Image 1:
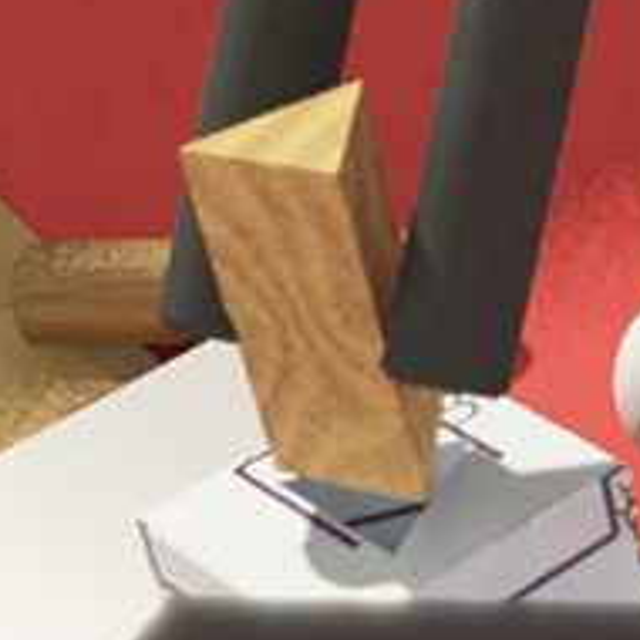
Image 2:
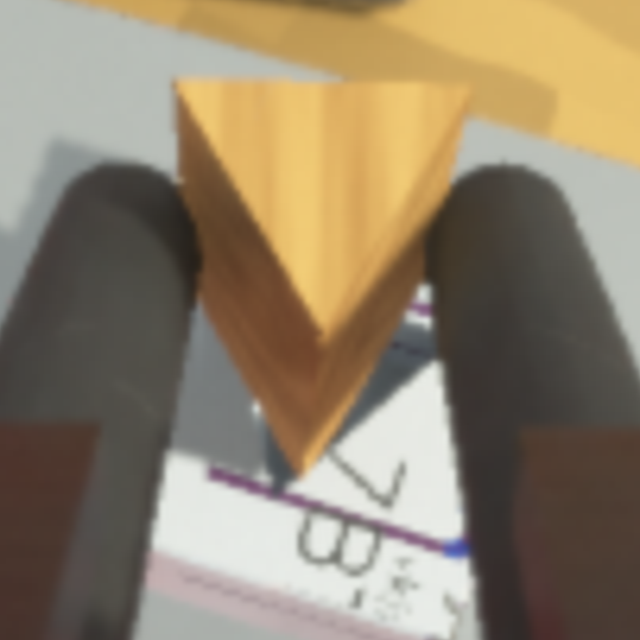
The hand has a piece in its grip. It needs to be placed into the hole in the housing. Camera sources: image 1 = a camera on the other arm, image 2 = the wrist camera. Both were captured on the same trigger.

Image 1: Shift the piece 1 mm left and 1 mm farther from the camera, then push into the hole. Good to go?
Not yet. Turn the piece 17.6° clockwise, as seen from its top. Then make that move, and guide it straight in.
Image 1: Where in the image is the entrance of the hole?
(380,490)
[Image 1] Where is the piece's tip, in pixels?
(382,456)
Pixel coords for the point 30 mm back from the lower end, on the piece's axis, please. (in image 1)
(303,172)
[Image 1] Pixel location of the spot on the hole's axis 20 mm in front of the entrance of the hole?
(333,310)
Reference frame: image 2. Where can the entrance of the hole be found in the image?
(320,364)
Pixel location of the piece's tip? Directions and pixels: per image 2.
(304,348)
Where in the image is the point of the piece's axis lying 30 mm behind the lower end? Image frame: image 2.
(320,188)
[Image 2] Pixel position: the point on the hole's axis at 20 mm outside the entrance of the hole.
(322,267)
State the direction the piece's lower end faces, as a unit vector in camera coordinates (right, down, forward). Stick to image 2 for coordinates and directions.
[0.06, 0.34, 0.94]
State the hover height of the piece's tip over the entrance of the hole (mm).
4 mm
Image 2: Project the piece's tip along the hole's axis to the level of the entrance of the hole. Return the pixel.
(304,366)
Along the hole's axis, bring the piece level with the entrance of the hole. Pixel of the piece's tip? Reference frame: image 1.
(391,492)
